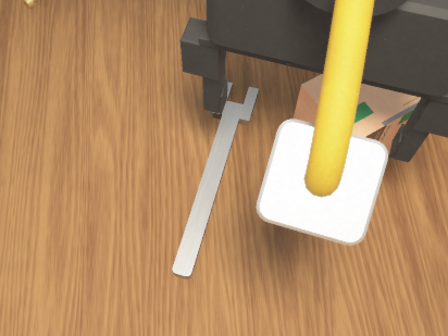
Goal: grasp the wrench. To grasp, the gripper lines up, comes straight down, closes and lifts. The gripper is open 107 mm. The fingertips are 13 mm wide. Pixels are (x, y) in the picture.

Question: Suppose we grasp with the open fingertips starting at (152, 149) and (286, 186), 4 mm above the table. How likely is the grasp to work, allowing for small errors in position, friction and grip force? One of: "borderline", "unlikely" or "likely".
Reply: likely
